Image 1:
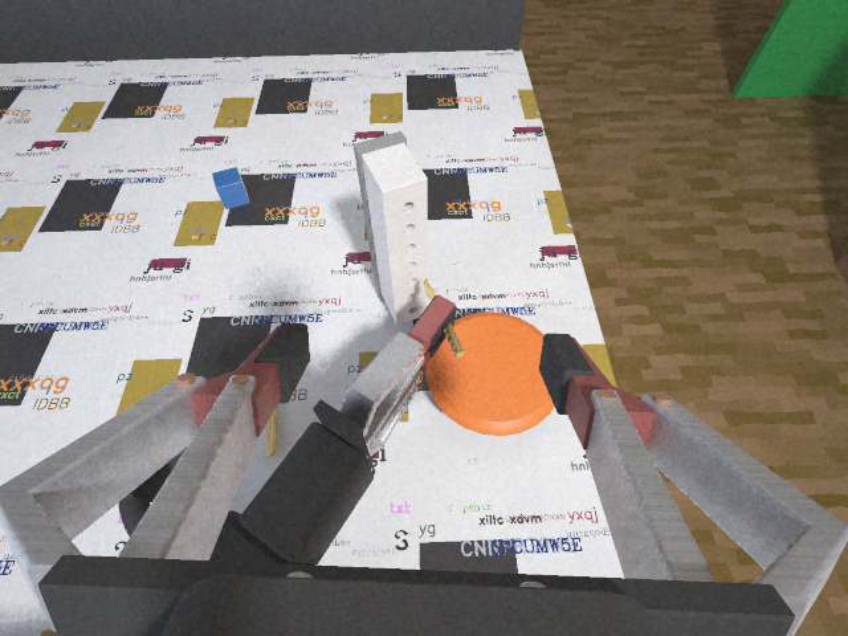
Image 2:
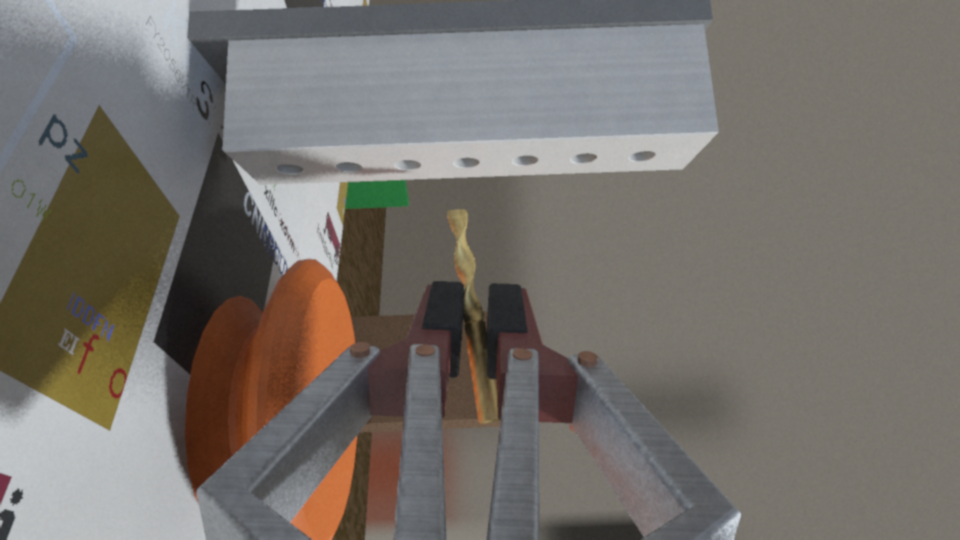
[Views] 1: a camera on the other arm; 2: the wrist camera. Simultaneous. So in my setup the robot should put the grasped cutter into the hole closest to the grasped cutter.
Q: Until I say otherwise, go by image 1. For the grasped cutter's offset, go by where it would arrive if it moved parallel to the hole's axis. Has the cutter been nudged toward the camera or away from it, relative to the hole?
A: Away from it
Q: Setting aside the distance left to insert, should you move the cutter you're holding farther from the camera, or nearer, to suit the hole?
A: Nearer
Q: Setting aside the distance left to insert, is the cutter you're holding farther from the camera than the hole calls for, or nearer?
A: Farther
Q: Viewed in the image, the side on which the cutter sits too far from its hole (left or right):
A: Right
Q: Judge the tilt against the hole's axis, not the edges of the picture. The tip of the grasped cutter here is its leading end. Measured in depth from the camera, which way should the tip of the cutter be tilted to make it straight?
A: Toward the camera
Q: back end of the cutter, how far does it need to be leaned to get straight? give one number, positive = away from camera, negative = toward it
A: +8°
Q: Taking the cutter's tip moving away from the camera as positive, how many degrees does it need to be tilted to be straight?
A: -8°
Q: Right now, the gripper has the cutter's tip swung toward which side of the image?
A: Right
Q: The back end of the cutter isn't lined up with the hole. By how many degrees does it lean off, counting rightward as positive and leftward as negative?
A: -3°
